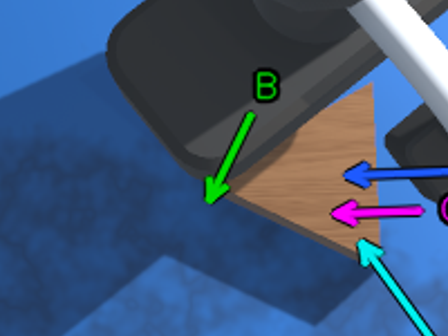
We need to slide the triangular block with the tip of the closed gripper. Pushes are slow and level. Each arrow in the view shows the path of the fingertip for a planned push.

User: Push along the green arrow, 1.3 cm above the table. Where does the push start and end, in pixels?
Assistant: From (250, 115) to (209, 199)

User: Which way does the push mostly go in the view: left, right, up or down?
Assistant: down

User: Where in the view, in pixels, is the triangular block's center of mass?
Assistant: (318, 179)

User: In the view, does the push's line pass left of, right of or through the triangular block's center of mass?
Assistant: Left of it

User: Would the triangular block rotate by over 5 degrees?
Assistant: Yes.
